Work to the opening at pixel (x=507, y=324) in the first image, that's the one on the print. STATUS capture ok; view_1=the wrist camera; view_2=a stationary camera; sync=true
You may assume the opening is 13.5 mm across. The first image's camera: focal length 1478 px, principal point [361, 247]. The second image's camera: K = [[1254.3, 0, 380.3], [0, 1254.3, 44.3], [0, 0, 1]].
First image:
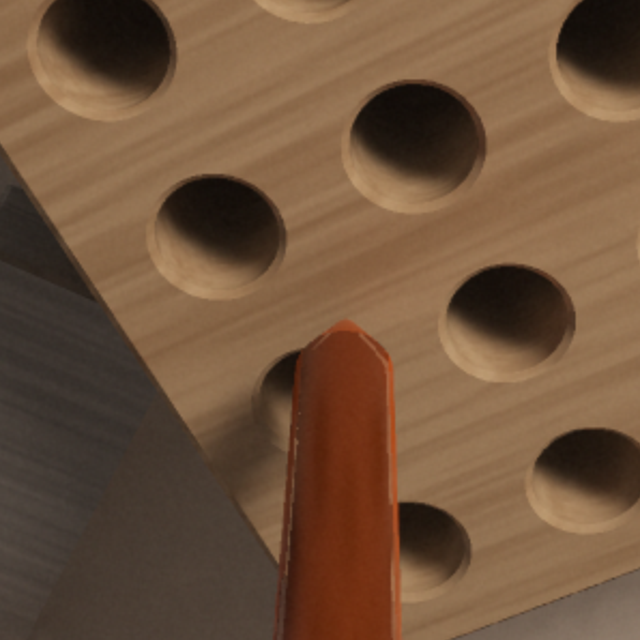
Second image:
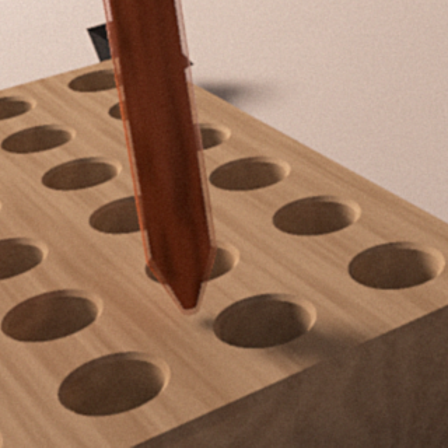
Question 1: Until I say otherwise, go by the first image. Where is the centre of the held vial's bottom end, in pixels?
[345, 329]

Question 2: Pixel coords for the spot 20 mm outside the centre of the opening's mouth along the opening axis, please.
[522, 426]

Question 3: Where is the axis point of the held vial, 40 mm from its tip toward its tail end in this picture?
[339, 564]

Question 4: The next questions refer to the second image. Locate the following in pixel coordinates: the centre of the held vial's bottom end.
[190, 310]

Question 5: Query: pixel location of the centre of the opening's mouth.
[192, 261]

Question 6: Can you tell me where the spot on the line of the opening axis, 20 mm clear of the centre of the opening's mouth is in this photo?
[175, 146]

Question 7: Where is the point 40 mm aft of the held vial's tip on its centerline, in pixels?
[150, 51]

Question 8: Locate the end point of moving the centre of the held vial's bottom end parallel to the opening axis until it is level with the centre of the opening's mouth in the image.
[191, 319]

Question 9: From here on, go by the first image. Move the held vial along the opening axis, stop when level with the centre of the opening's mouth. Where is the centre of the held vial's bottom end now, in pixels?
[345, 323]

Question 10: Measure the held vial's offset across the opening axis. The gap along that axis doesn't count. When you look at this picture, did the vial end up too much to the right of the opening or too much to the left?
left

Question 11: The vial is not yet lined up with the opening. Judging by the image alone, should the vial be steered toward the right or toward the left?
Toward the right
